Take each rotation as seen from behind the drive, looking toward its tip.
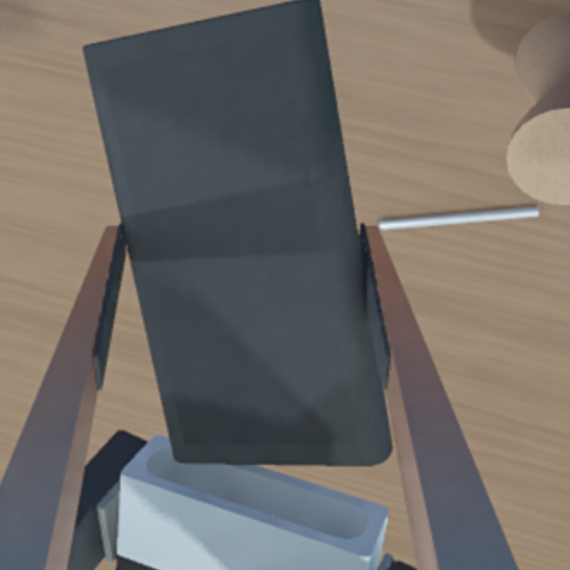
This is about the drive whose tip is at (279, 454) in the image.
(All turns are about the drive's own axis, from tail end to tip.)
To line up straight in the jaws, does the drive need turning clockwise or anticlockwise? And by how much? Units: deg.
anticlockwise, 23°
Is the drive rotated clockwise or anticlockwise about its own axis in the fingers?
clockwise
